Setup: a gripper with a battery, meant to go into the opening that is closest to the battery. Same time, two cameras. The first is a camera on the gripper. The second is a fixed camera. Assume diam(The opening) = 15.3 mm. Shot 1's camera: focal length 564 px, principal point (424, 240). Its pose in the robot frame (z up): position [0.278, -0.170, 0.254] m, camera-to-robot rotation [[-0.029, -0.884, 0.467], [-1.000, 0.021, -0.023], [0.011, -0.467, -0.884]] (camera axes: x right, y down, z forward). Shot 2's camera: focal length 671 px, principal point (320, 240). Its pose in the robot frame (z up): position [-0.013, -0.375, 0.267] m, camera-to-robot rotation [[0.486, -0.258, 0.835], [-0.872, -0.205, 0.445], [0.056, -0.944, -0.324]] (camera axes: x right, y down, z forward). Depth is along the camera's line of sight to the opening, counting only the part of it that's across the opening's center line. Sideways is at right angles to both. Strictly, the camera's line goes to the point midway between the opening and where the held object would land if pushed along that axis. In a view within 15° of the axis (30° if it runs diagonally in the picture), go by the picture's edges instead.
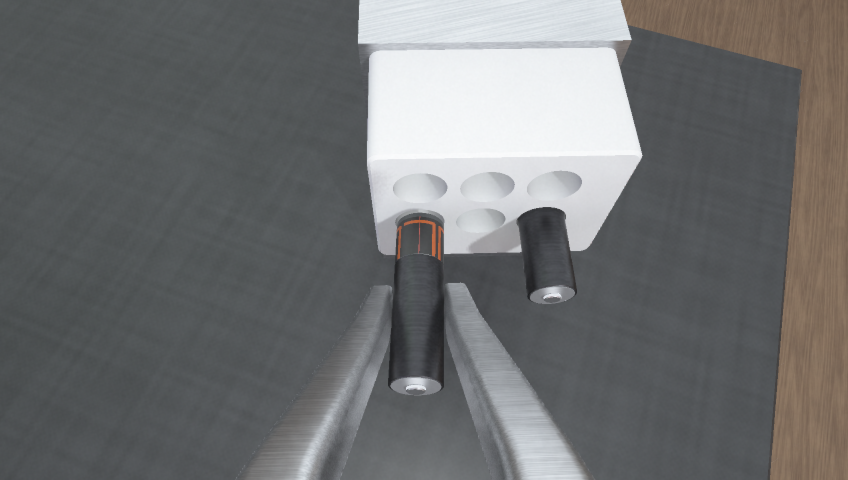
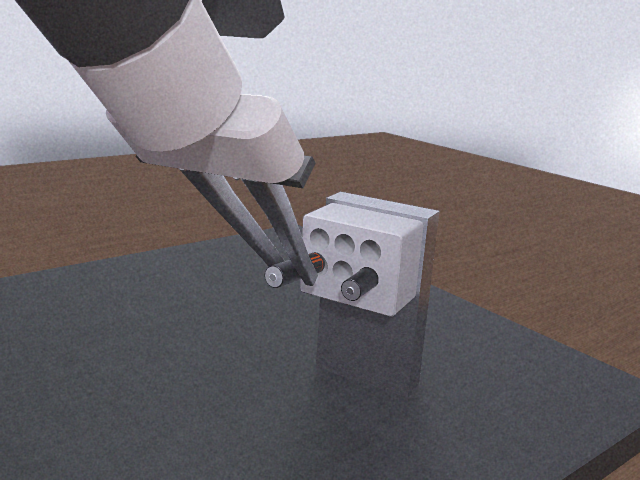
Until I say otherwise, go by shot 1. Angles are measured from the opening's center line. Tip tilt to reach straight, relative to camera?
5.9° toward the camera.

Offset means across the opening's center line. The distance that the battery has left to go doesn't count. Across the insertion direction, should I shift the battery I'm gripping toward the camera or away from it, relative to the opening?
I should shift it away from the camera.

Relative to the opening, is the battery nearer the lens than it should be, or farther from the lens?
Nearer

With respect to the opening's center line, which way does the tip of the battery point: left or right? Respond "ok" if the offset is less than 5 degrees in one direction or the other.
ok
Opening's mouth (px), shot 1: (419, 222)
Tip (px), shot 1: (420, 225)
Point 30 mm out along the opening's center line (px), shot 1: (422, 313)
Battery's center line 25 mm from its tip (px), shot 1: (418, 299)
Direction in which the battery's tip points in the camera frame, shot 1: [0.02, -0.83, 0.55]
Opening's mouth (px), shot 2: (318, 265)
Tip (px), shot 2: (316, 262)
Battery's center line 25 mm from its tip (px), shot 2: (296, 269)
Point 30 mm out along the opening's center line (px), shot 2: (295, 278)
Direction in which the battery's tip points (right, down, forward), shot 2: [0.52, -0.15, 0.84]
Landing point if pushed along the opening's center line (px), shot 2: (318, 261)
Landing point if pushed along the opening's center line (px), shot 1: (420, 217)
